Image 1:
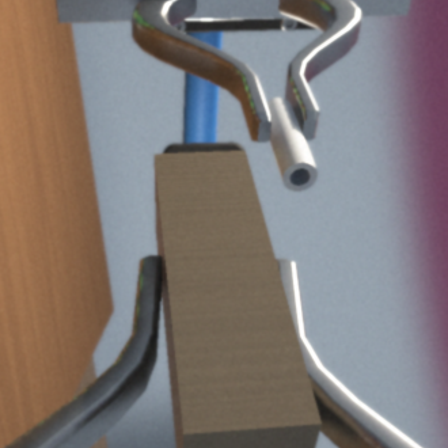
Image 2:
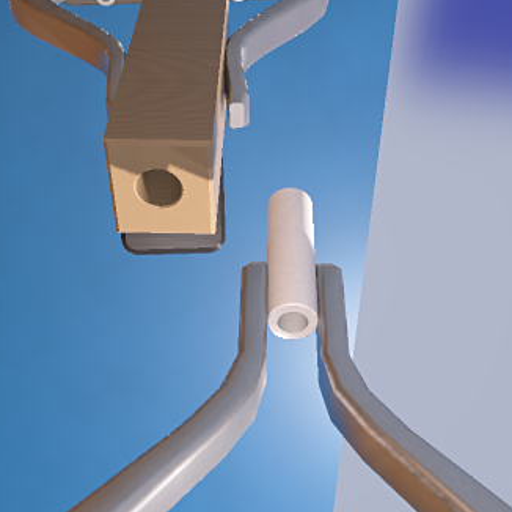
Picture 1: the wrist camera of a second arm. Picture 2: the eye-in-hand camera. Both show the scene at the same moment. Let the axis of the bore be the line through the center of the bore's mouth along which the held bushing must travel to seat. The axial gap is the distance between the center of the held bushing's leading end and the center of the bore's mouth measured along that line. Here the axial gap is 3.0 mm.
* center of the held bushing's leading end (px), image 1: (300, 177)
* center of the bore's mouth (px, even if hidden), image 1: (195, 193)
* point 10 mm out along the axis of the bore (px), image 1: (190, 163)
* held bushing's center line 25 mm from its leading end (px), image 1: (276, 112)
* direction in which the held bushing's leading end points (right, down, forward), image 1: [0.10, 0.68, -0.73]
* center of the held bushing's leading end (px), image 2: (289, 205)
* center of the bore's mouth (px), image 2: (158, 188)
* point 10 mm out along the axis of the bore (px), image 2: (151, 228)
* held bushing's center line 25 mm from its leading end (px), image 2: (292, 319)
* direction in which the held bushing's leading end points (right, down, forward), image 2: [0.00, -0.68, 0.74]
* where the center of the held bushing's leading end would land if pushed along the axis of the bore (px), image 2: (289, 194)
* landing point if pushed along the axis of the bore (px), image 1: (303, 186)
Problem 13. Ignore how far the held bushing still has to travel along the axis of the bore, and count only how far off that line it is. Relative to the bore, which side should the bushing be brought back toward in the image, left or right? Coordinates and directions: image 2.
Left
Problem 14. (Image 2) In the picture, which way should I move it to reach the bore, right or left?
left
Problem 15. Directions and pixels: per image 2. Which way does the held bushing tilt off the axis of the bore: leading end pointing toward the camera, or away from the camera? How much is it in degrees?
away, 0.1 deg
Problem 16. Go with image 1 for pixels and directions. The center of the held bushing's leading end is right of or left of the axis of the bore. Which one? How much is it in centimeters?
right, 2.04 cm
